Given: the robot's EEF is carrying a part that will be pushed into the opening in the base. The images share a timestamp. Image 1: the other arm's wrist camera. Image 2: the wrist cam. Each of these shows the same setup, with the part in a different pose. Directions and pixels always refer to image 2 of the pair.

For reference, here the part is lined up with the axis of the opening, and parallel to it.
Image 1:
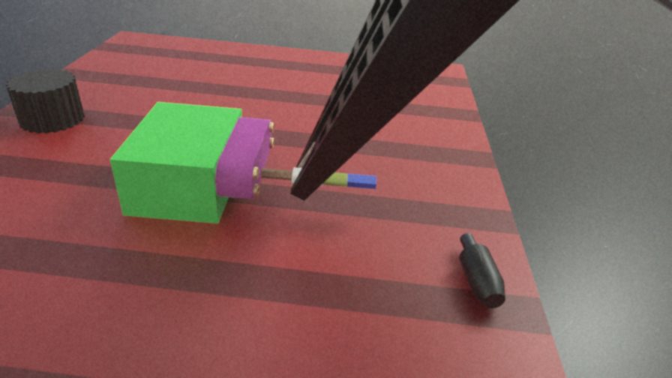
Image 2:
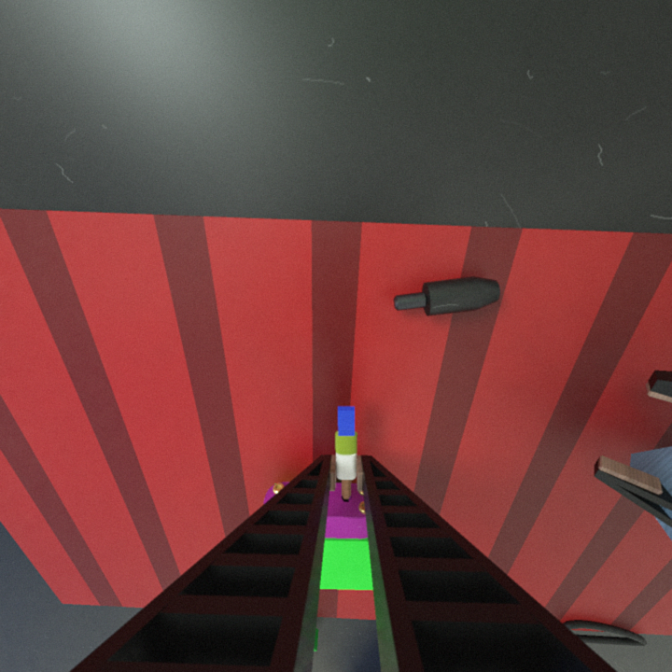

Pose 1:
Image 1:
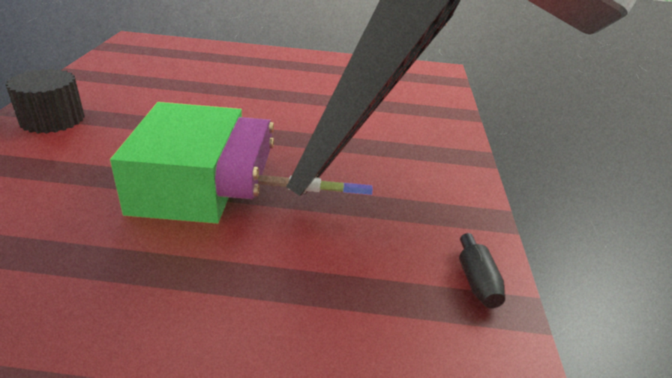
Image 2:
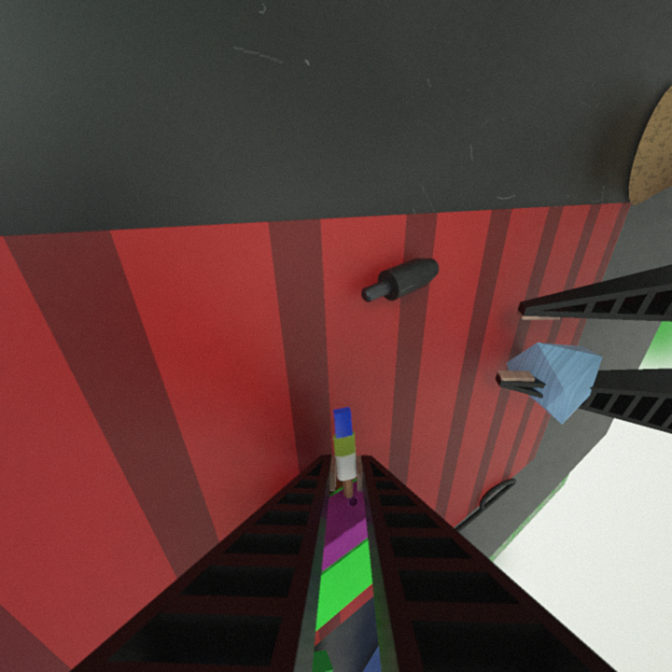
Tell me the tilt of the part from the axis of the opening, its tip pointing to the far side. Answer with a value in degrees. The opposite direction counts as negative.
0

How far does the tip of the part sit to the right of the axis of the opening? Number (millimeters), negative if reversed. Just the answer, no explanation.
-1.7

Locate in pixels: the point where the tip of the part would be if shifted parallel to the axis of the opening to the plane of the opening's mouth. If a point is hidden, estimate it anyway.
(348, 494)

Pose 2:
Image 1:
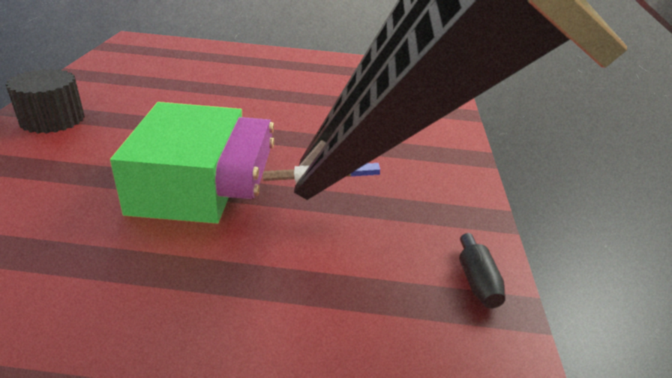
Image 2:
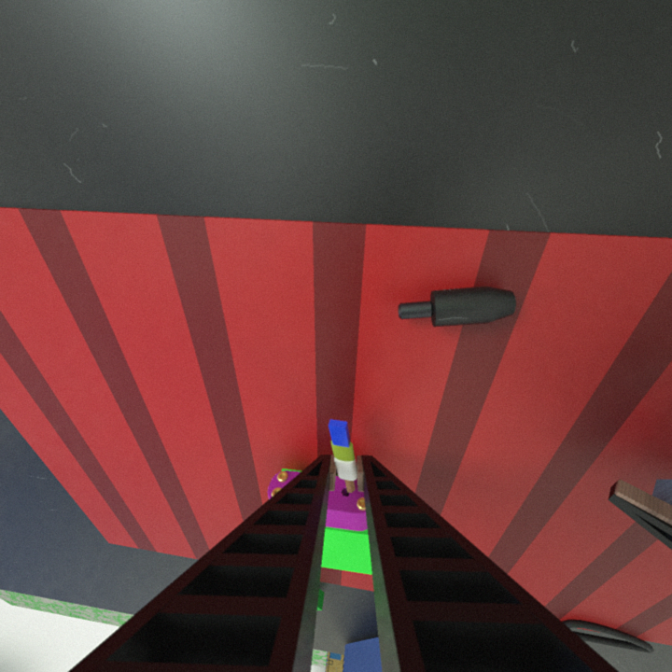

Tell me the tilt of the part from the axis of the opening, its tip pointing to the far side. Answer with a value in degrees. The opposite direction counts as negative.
+6

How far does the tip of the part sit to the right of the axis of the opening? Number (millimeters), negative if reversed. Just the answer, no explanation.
+2.2

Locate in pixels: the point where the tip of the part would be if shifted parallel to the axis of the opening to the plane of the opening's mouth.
(350, 492)

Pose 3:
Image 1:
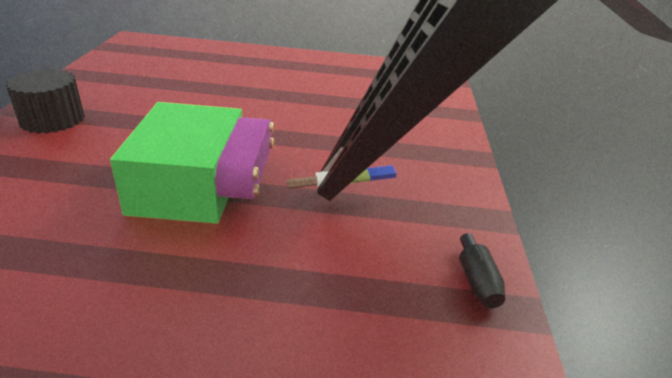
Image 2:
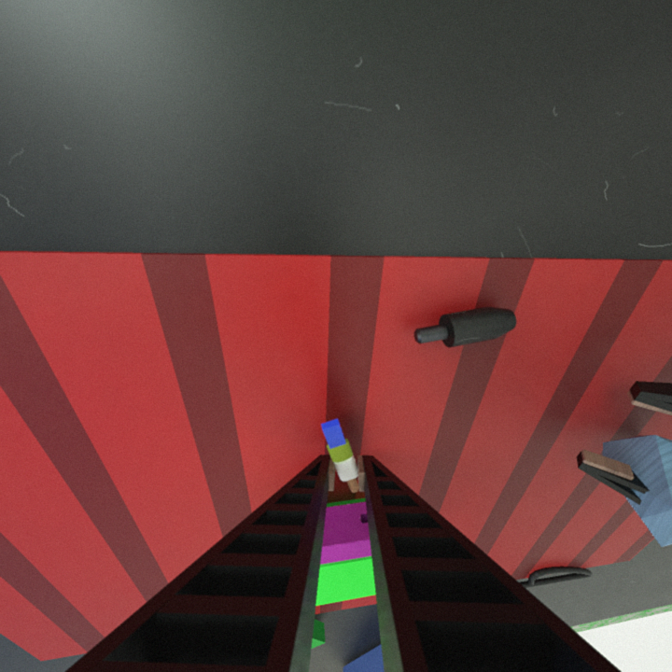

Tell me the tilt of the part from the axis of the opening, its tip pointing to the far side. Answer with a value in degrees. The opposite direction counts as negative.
+9

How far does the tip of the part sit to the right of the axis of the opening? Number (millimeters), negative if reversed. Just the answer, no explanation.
-5.1

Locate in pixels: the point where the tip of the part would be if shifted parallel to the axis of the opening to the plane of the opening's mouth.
(354, 503)

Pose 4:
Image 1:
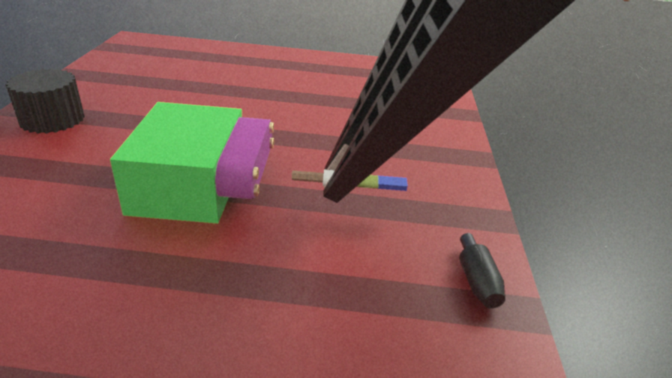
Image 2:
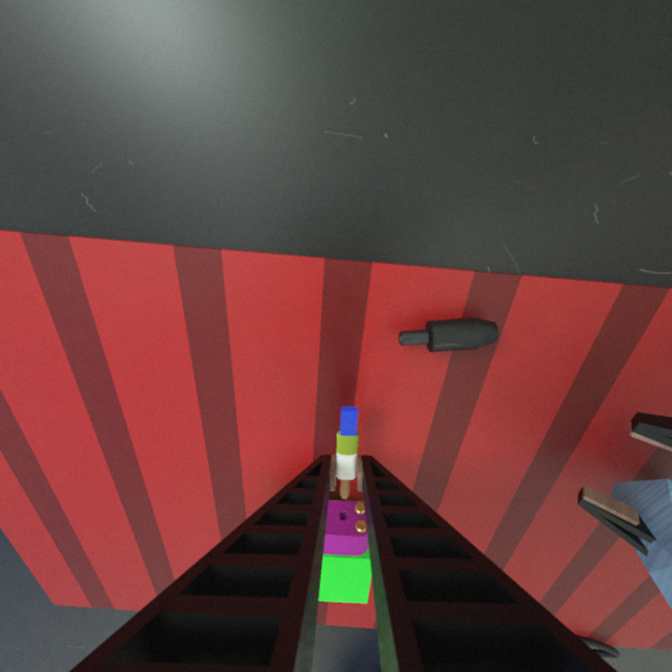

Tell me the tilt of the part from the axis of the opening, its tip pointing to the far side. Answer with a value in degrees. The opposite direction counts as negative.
0

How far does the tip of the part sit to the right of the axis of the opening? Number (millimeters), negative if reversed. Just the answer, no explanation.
-0.1

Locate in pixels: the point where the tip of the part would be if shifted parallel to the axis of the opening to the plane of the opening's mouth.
(343, 515)

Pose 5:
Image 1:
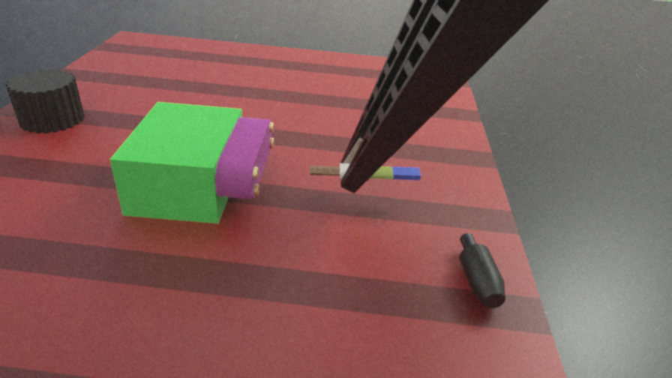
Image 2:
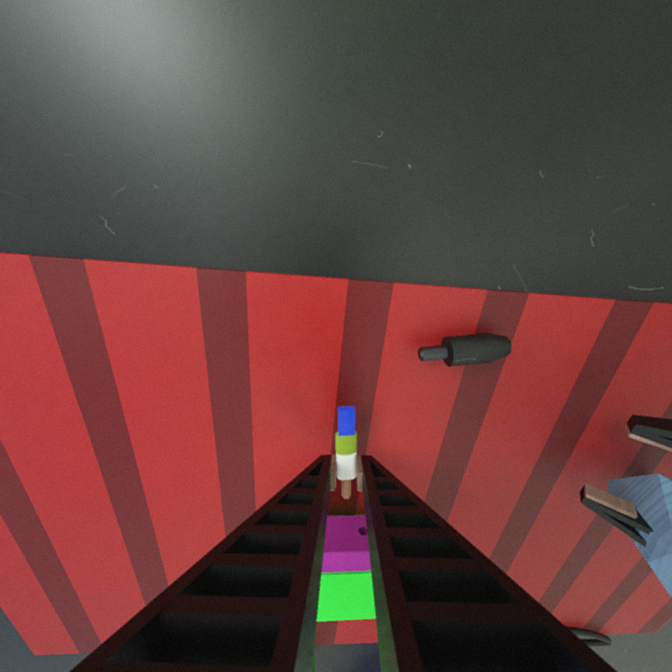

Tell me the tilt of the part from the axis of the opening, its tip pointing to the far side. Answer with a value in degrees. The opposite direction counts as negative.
+2

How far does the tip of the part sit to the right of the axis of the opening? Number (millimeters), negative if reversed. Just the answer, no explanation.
-9.0

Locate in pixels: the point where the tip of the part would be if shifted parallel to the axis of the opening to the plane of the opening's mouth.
(344, 526)
